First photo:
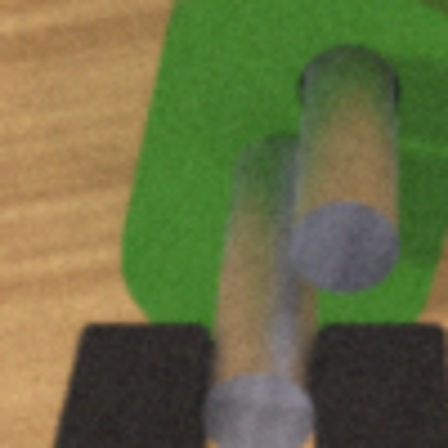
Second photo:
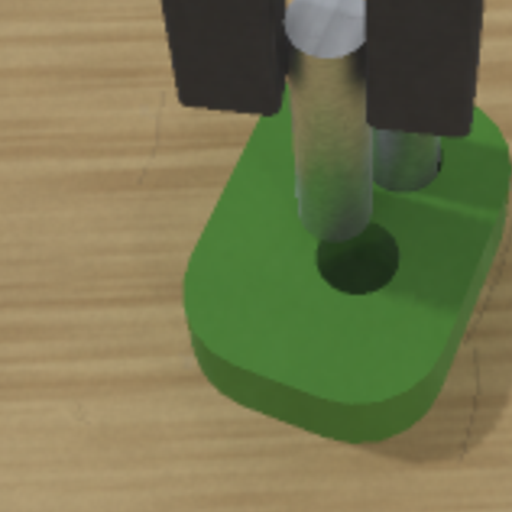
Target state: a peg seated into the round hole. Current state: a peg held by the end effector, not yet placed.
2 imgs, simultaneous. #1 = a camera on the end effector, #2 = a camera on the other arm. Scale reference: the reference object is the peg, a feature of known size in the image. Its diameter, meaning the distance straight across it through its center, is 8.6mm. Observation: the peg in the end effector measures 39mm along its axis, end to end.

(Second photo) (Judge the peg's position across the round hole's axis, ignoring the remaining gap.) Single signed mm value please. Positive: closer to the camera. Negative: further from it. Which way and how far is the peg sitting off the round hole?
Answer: -5.8
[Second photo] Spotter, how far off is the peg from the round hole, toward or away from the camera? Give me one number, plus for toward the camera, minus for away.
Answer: -5.8 mm
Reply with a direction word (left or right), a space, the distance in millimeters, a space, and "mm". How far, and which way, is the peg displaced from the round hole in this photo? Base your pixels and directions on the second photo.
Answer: left 2.4 mm
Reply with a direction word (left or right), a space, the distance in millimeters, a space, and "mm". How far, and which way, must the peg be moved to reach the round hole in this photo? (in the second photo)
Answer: right 2.4 mm
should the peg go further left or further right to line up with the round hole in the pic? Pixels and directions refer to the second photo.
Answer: further right
